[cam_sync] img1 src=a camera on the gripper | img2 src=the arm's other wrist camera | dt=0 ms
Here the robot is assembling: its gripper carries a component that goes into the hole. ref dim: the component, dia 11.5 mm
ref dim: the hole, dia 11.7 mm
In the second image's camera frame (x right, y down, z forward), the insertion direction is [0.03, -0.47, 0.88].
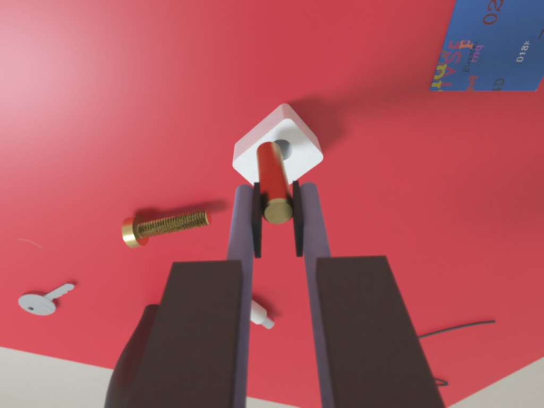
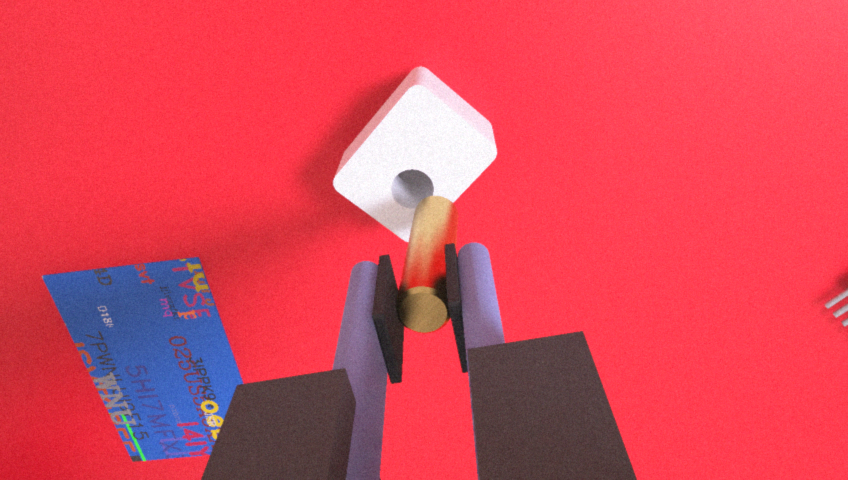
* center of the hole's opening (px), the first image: [280, 150]
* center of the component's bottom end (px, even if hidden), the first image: [268, 152]
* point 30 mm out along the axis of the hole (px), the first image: [284, 184]
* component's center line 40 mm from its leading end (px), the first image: [277, 204]
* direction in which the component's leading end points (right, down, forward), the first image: [-0.09, -0.60, 0.80]
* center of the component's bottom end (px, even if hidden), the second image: [436, 214]
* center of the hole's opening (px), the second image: [412, 189]
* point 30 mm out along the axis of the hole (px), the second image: [407, 241]
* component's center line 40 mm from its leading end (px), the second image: [424, 299]
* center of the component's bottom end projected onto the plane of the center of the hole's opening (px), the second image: [436, 199]
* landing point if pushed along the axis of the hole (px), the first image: [268, 143]
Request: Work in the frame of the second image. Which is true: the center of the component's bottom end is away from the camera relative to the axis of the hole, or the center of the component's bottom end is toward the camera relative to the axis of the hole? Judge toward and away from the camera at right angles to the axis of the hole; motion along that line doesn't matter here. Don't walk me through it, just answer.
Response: away
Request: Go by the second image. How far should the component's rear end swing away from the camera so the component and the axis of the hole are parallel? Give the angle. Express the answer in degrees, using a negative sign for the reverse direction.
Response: -1
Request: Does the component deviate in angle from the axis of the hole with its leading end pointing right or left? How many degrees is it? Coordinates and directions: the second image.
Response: right, 3°
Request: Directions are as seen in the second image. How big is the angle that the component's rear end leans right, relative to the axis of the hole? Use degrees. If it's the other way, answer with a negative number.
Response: -3
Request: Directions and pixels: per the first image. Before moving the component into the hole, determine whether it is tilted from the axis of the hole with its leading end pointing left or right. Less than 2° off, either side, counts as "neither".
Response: left
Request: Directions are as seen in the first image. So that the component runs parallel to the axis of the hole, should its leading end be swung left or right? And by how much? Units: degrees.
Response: right, 3°
